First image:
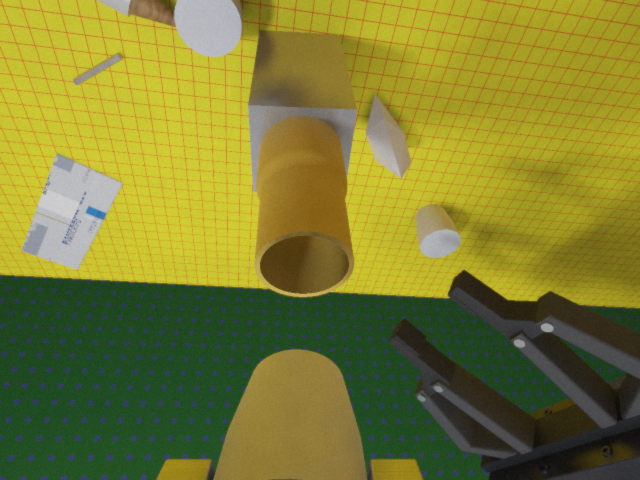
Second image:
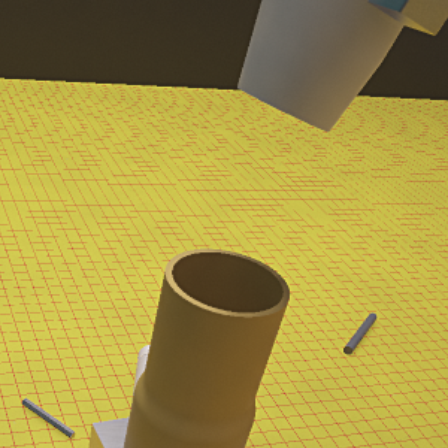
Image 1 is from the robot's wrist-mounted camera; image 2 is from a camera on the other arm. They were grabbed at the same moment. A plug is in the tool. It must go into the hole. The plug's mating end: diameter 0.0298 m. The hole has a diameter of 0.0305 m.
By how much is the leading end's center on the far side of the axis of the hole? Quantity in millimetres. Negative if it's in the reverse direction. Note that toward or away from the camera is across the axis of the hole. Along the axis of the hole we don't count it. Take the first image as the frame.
-5
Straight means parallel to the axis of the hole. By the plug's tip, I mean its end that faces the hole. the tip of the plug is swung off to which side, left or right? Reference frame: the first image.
right
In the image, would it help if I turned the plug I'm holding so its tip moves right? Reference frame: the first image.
No
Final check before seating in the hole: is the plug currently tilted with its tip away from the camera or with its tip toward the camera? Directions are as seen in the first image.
It is tilted with its tip 18.1° away from the camera.
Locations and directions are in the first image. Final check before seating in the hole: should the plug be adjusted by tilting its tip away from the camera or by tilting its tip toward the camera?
It should be adjusted by tilting its tip 18.1° toward the camera.
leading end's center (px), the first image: (297, 384)
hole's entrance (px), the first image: (304, 267)
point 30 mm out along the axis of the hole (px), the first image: (307, 345)
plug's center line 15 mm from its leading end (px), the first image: (294, 436)
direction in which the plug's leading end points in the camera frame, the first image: [0.00, -0.46, 0.89]
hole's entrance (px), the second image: (227, 280)
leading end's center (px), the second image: (283, 109)
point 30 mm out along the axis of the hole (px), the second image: (257, 172)
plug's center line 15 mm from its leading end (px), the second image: (316, 42)
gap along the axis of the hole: 44 mm
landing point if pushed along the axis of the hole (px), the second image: (237, 273)
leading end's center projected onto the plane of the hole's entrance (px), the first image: (296, 257)
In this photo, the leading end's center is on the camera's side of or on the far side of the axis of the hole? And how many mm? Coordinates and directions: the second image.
5 mm to the far side
